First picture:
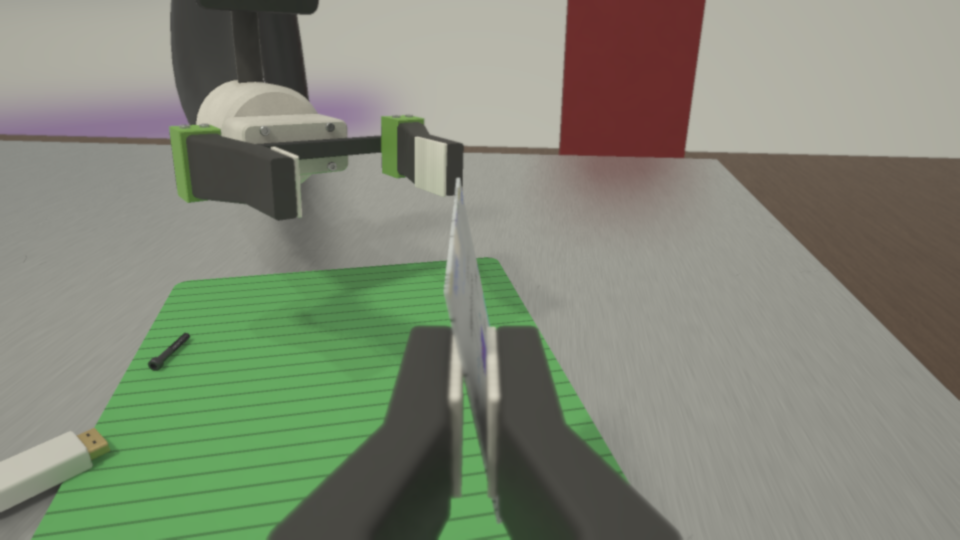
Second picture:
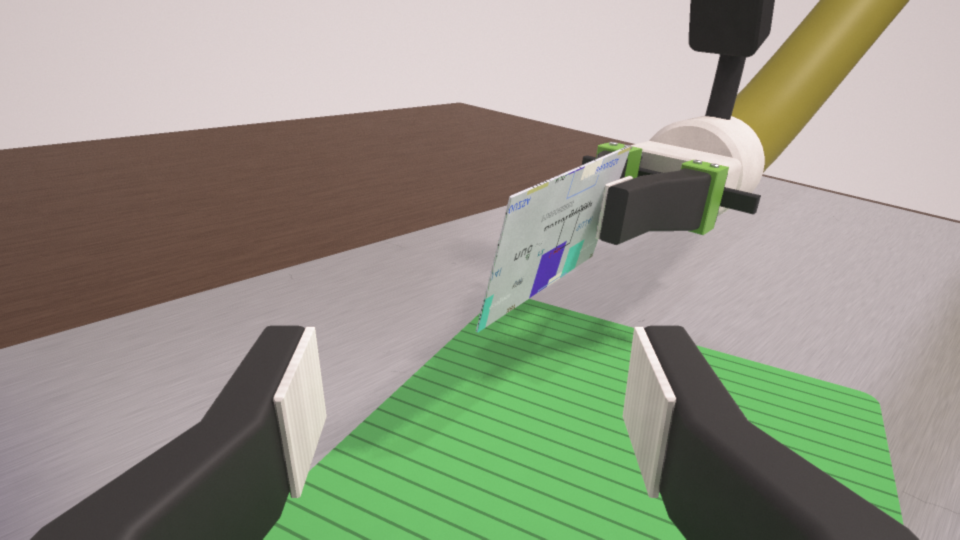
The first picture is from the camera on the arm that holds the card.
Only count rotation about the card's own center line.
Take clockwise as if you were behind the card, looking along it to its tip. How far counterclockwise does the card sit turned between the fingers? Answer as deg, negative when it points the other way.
+11

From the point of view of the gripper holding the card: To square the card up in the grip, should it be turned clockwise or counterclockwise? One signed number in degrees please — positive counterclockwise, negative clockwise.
-11
